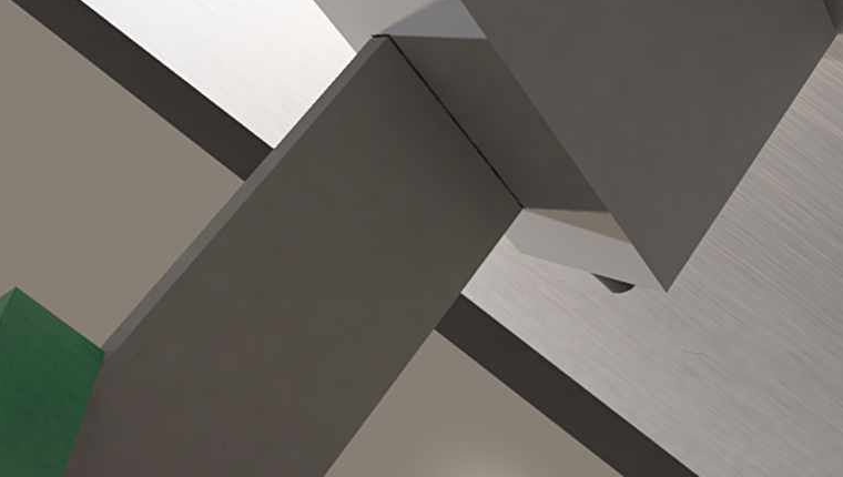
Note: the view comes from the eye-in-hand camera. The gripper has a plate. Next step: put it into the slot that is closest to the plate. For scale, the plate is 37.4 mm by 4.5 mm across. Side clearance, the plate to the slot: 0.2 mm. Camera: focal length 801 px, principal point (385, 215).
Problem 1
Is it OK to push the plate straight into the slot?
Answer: Yes. It's lined up and straight, so guide it straight in.
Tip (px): (451, 128)
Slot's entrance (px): (452, 127)
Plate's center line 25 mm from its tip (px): (351, 253)
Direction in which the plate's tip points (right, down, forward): [0.60, -0.75, 0.26]
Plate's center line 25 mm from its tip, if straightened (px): (351, 253)
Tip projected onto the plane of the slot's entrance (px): (452, 127)
